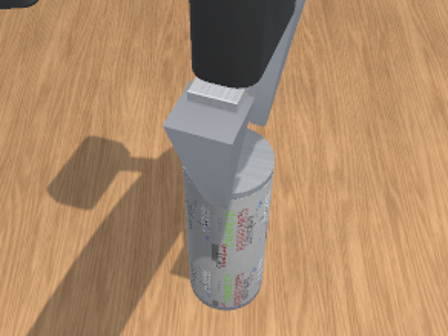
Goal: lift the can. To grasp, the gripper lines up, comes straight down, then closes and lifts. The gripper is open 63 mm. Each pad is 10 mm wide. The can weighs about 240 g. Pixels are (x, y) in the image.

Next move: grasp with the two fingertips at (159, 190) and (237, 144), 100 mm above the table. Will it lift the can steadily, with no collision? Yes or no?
No
